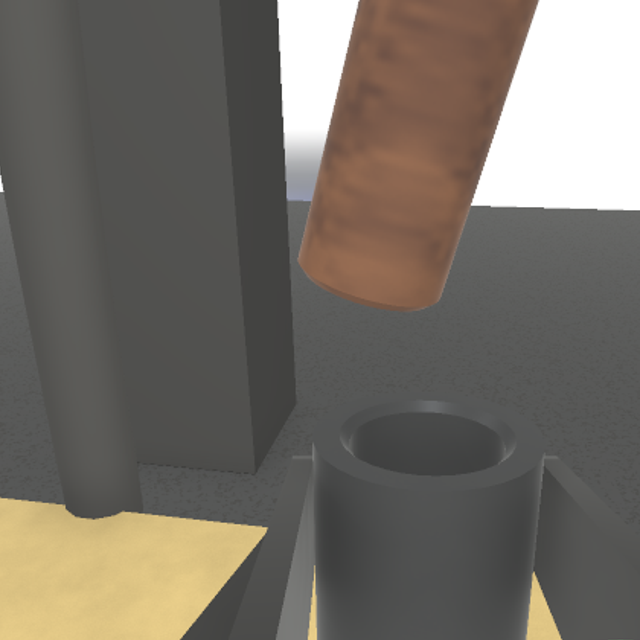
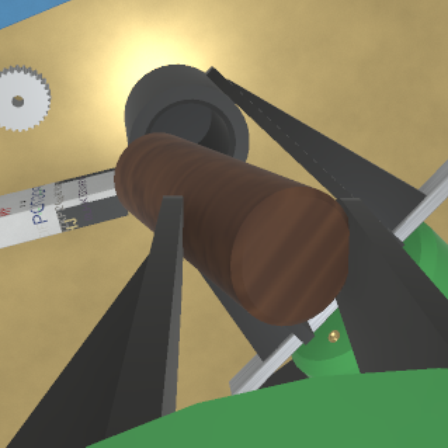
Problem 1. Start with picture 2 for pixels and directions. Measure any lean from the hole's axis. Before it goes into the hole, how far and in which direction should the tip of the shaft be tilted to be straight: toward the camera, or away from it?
2° toward the camera

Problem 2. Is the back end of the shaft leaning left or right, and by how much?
Right, 16°

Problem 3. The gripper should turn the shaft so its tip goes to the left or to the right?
So the tip goes to the right.

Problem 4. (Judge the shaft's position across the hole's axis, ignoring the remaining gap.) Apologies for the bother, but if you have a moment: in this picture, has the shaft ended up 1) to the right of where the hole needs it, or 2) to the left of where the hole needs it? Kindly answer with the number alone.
2

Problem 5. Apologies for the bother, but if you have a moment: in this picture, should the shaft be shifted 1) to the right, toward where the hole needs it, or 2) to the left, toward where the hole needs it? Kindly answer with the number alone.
1
